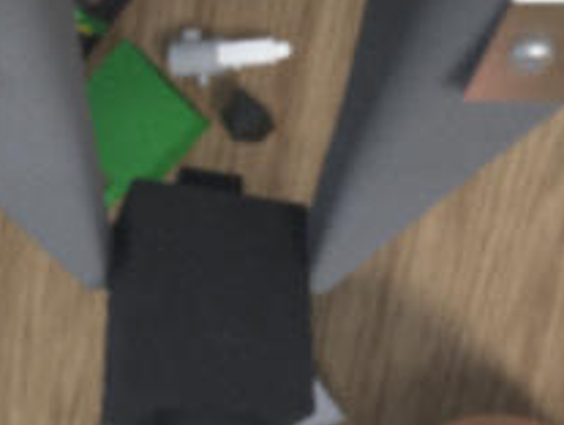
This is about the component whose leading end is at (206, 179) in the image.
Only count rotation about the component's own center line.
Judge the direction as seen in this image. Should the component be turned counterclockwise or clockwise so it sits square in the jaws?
counterclockwise
